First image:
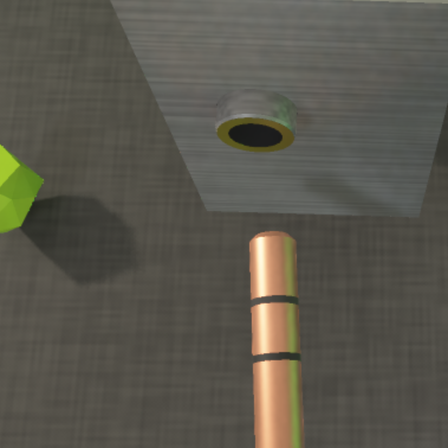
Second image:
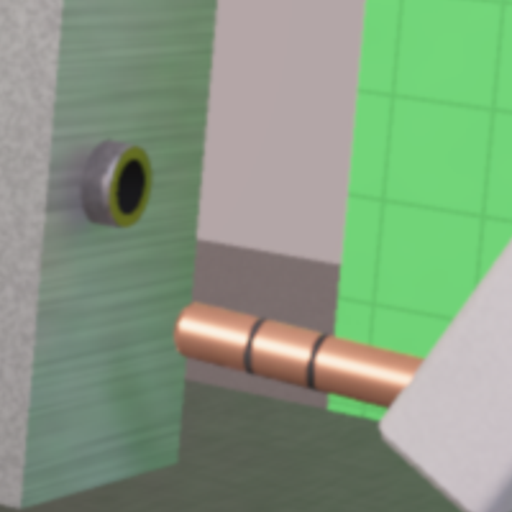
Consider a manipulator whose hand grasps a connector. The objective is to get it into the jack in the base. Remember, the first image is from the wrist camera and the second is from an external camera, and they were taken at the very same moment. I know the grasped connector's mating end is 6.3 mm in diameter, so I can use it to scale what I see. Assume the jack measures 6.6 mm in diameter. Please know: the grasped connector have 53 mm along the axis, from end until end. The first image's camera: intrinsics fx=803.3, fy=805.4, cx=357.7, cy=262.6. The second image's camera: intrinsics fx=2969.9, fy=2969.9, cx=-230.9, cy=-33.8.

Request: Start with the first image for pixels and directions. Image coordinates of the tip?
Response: [272, 235]
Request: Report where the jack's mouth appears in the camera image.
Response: [255, 135]
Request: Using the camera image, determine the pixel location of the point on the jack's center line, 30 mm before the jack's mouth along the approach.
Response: [238, 380]
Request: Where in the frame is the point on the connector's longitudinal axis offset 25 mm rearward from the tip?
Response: [279, 420]
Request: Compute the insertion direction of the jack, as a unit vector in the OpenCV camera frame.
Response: [0.03, -0.96, 0.29]
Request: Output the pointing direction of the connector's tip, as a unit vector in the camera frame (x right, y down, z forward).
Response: [-0.06, -0.97, 0.23]
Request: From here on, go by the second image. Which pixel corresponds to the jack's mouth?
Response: [130, 186]
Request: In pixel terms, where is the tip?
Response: [182, 327]
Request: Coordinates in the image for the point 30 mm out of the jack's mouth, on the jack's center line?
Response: [368, 228]
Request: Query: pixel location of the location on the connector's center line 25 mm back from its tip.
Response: [390, 379]
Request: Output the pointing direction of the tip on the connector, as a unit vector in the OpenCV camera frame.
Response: [-0.83, -0.16, 0.53]
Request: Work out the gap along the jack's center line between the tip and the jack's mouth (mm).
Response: 8 mm
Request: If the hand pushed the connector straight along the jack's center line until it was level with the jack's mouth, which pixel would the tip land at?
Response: [124, 315]
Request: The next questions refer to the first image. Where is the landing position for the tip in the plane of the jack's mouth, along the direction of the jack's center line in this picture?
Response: [275, 183]
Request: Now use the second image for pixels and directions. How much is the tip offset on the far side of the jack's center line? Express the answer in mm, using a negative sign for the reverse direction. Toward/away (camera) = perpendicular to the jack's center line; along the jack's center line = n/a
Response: 4
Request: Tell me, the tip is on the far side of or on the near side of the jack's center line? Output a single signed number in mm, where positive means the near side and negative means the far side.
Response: -4
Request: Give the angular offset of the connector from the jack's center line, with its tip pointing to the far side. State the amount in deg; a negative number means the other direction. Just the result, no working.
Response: -5.6
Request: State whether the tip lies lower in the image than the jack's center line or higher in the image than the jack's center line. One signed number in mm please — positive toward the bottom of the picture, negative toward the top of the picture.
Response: 15
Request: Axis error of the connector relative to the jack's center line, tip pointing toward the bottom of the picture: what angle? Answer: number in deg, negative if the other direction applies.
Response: -2.4
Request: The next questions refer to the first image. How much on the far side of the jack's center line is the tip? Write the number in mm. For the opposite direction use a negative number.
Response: 15
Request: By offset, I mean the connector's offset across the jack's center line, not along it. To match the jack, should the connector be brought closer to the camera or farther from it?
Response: Closer
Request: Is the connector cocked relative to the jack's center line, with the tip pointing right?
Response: no
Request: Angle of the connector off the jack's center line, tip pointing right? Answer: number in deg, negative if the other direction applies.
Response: -5.4
